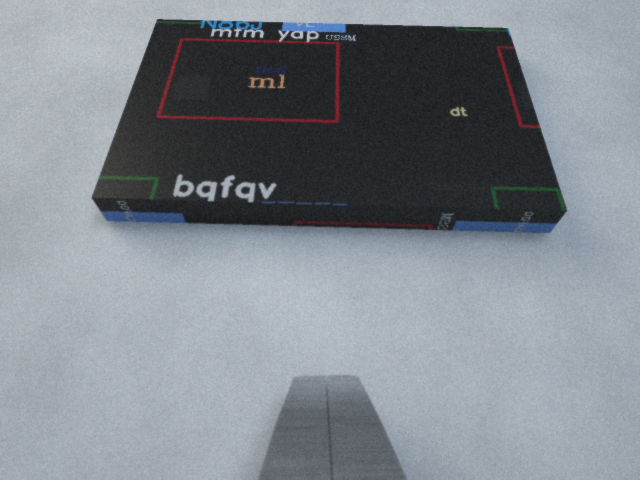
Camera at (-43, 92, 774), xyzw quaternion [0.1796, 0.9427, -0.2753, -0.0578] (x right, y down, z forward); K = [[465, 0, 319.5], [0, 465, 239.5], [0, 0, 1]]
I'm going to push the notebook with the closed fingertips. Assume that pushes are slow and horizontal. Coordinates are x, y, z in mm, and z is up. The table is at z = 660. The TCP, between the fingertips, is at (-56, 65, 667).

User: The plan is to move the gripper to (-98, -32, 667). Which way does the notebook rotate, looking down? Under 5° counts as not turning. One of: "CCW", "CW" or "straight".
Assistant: straight
